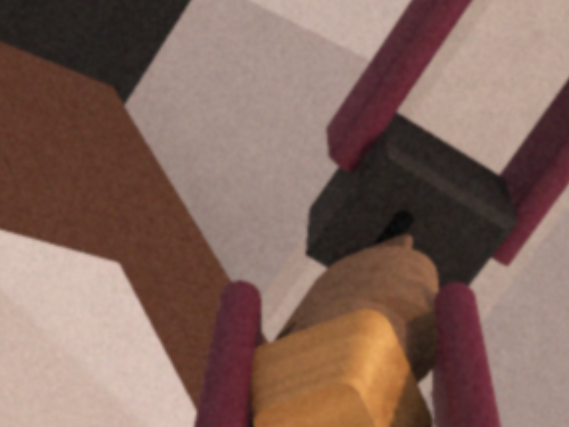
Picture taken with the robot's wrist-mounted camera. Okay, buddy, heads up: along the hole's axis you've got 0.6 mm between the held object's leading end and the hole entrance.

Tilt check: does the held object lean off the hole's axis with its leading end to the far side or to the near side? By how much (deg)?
8 degrees to the far side
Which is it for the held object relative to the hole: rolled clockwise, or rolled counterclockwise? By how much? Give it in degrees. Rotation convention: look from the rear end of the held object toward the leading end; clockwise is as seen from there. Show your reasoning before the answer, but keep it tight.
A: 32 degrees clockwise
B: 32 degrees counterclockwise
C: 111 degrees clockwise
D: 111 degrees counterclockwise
Across its leading end, its midline runs from (358, 257) to (410, 237)
Matched to the hole, that would run from (368, 269) to (400, 225)
So it's rolled about 32° clockwise
=> A
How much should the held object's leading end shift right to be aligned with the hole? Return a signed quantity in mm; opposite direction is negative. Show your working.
Leading end at (384, 247), hole at (389, 238)
Gap along the axis ≈ 0.6 mm
Pushed straight in, it lands at (384, 246)
Its miss has a component of 5.6 px left
Scale that way ≈ 6.03 px/mm
Offset = 5.6 / 6.03 = 0.9 mm
=> 0.9
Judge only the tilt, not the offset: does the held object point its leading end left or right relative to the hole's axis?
Right
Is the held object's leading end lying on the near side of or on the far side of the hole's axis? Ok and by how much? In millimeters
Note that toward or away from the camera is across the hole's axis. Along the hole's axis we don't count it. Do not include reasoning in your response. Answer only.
1.3 mm to the far side
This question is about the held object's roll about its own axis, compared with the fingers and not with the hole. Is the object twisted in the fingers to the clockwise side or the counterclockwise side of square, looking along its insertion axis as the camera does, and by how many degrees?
the counterclockwise side, 25 degrees
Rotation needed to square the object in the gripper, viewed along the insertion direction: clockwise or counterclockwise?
Clockwise
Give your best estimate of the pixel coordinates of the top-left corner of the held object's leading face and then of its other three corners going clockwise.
(356, 252), (408, 232), (412, 242), (360, 262)
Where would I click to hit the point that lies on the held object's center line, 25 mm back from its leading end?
(365, 306)
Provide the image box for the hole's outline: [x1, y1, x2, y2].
[365, 211, 413, 266]
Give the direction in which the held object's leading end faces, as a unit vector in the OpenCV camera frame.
[0.17, -0.21, 0.96]
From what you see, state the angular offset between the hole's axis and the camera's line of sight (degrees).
27
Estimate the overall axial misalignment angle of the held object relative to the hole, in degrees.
10
